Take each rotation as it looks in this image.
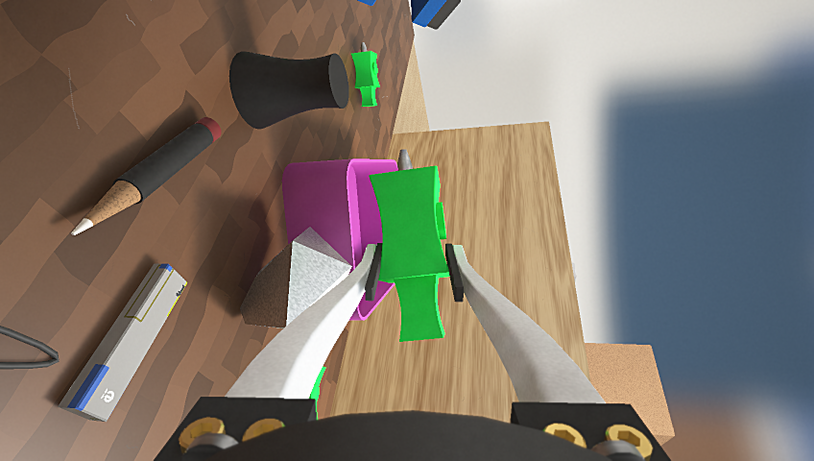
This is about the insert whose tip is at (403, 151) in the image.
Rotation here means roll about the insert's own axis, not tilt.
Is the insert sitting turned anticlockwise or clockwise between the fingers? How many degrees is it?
Anticlockwise, 6.3 deg
